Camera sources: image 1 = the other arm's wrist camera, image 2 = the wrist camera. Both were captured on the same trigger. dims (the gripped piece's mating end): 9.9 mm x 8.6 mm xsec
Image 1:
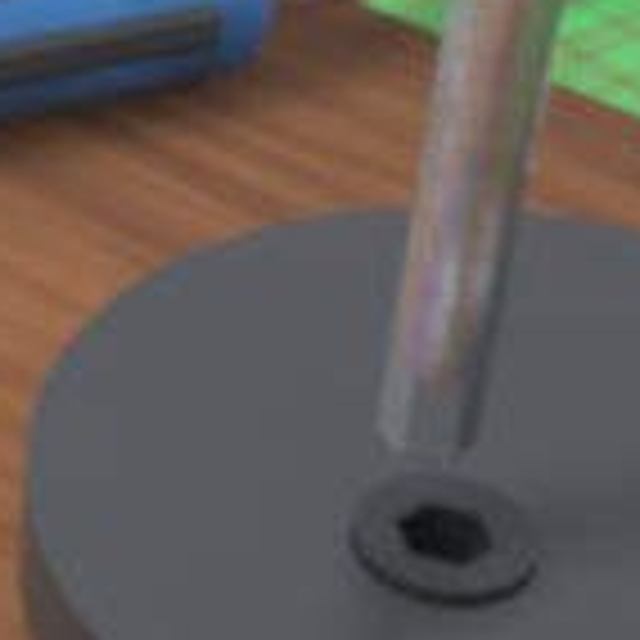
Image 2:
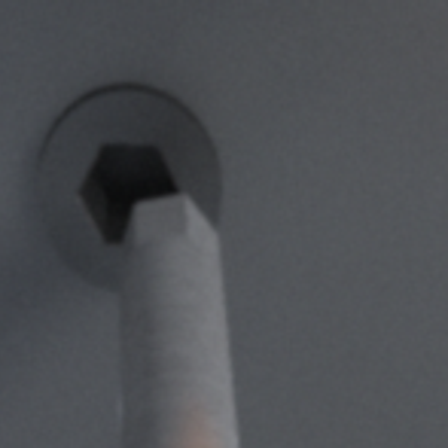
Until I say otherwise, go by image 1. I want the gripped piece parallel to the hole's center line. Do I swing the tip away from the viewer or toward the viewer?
Away

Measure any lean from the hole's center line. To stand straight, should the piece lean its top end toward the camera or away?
toward

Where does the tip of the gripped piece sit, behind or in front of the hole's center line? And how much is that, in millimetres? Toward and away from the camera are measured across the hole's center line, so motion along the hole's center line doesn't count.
Behind, 0.5 mm

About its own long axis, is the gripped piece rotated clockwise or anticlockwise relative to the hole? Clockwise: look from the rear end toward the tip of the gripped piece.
Anticlockwise

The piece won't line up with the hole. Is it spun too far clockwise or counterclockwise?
It's spun 12° too far counterclockwise.
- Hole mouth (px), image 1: (446, 531)
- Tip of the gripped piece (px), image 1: (426, 438)
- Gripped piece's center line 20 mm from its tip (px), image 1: (458, 264)
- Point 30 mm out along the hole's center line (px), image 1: (497, 283)
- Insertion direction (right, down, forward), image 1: [-0.06, 0.74, 0.67]
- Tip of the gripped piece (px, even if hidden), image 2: (168, 242)
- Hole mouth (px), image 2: (129, 197)
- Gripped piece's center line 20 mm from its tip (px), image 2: (173, 342)
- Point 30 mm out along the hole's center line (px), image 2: (128, 329)
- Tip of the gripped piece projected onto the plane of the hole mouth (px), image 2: (166, 199)
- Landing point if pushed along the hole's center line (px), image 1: (410, 521)
